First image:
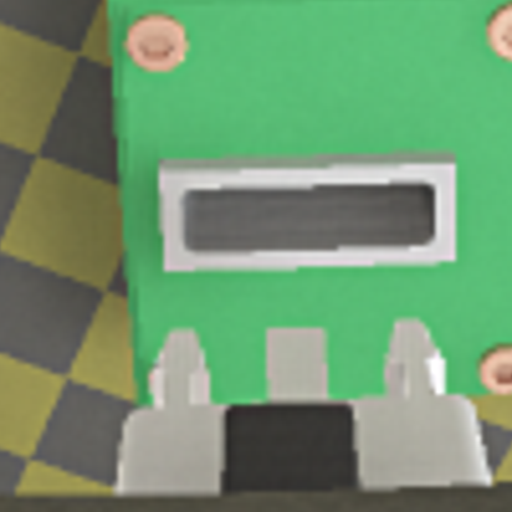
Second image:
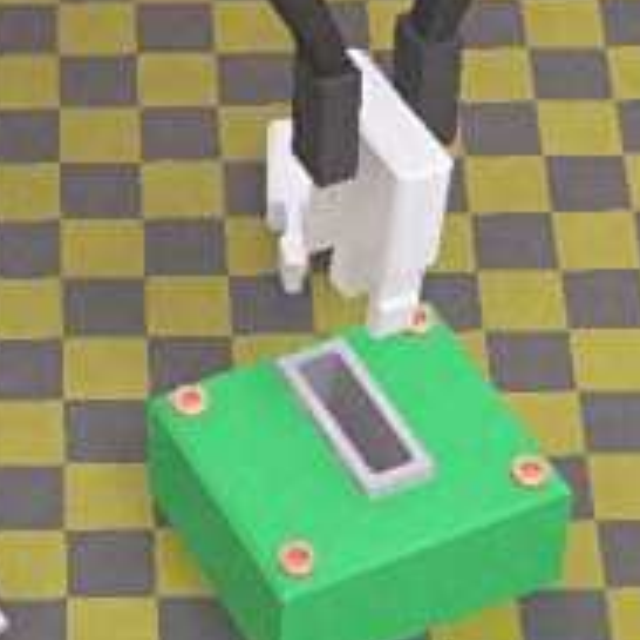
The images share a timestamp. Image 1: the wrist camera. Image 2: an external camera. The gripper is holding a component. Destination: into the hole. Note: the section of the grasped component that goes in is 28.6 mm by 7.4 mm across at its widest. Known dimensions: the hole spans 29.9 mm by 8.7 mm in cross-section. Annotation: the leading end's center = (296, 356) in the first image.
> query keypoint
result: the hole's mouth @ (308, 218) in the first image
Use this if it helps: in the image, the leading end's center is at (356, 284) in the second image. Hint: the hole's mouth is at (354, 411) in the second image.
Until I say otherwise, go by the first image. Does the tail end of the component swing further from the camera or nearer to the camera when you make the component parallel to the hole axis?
further

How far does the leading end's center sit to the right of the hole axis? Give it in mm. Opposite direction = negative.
-2.1

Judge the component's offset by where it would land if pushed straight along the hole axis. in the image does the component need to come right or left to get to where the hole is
right

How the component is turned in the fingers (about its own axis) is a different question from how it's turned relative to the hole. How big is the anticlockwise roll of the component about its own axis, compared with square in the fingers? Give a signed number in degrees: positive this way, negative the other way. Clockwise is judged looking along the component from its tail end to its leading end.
1

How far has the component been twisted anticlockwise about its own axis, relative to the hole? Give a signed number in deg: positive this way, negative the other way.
1

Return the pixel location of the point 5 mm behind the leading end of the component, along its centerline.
(297, 381)

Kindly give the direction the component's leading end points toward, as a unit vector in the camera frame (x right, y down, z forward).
[-0.01, -0.22, 0.98]

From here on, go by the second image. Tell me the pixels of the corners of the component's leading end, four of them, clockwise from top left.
(301, 243), (338, 231), (412, 326), (374, 338)

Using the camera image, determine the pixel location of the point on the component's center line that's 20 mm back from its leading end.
(368, 197)

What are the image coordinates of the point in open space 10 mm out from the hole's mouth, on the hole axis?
(357, 372)

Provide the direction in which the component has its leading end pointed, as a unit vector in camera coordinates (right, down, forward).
[-0.07, 0.72, 0.69]

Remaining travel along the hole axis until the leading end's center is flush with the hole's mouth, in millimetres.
29.7 mm

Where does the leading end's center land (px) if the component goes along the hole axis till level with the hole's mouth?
(349, 403)

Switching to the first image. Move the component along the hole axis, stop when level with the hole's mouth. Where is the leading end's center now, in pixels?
(290, 218)

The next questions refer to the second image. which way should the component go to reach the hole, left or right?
right

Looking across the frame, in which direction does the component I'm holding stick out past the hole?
To the left.
